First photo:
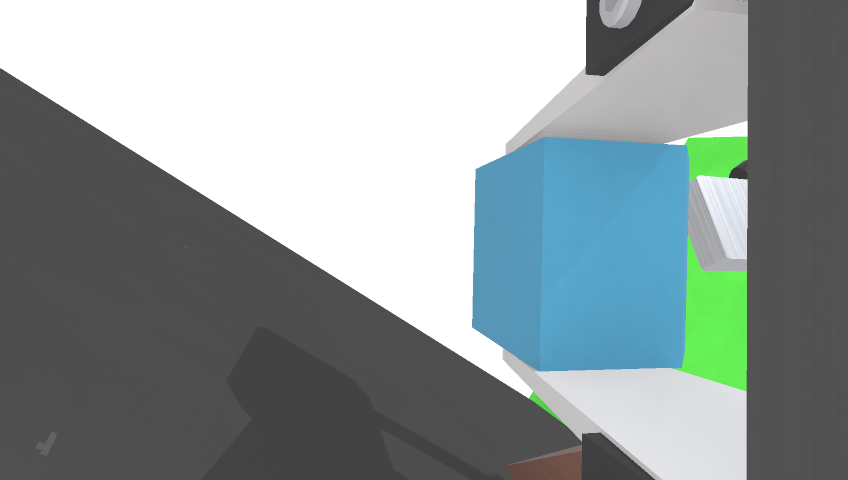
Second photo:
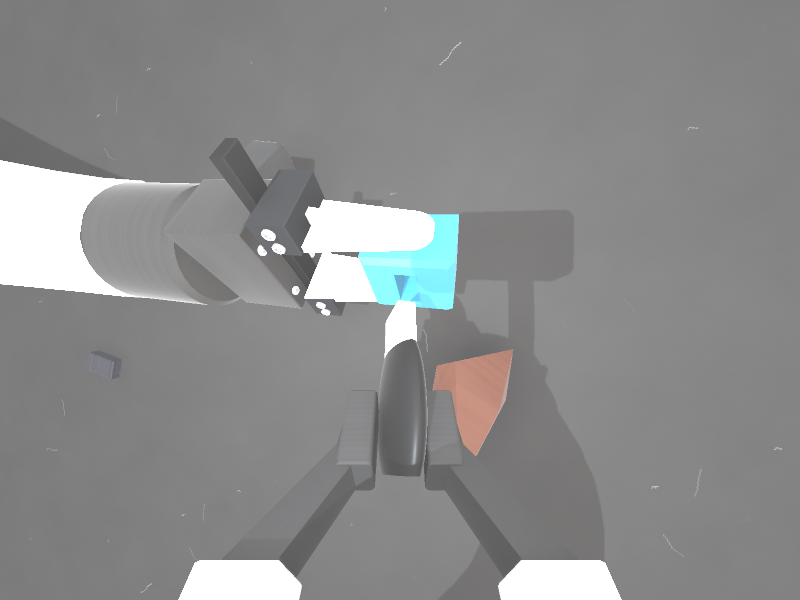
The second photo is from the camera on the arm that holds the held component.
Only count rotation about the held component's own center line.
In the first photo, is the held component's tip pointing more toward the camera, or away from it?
toward
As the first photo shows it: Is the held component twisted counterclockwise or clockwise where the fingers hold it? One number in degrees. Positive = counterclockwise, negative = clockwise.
17
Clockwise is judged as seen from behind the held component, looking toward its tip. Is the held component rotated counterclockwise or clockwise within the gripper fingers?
clockwise
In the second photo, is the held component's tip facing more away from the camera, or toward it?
away
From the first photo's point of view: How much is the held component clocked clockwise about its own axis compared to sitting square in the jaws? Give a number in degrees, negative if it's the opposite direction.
-17
